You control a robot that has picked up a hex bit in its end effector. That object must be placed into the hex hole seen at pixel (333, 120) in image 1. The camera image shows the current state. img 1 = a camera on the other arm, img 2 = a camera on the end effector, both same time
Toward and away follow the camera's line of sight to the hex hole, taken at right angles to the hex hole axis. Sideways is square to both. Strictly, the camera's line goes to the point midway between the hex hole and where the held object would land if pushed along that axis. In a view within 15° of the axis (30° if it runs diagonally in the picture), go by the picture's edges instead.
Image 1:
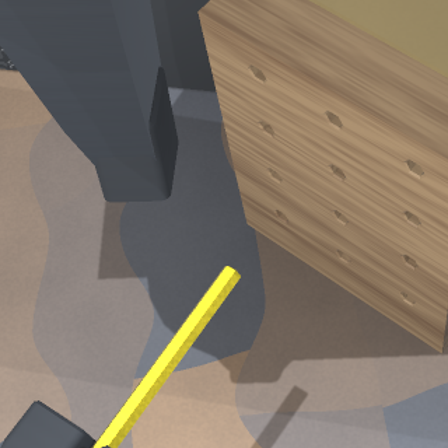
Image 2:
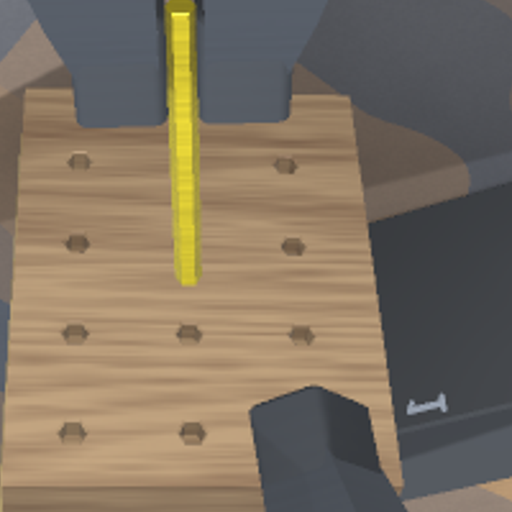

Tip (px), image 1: (233, 270)
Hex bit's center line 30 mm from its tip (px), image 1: (114, 434)
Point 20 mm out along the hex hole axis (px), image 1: (254, 204)
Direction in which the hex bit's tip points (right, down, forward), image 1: [0.52, -0.77, 0.37]
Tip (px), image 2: (188, 277)
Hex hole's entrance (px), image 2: (192, 432)
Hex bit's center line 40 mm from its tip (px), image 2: (180, 29)
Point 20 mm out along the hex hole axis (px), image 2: (204, 355)
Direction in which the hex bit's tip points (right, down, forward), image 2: [0.01, 0.68, 0.73]
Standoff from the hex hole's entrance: 29 mm
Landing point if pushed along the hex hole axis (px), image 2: (174, 396)
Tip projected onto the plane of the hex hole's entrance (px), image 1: (346, 146)
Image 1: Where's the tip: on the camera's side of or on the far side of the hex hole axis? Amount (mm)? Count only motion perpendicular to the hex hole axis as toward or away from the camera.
Far side, 4 mm
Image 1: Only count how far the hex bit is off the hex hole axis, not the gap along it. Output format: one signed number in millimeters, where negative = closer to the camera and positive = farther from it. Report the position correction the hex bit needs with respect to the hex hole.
-4
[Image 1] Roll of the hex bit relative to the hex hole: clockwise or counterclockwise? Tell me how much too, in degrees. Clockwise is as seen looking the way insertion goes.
Hard to tell from this view: somewhere between 4° clockwise and 24° counterclockwise. A closer look or another angle would help.
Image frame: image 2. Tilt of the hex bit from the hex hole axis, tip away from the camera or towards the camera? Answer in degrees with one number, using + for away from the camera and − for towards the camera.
-3
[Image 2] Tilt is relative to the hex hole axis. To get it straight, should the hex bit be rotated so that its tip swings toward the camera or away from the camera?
Away from the camera
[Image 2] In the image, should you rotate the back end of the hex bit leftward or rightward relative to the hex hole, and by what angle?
Rightward, 5°
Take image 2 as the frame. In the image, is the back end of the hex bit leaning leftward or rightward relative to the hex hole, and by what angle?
Leftward, 5°
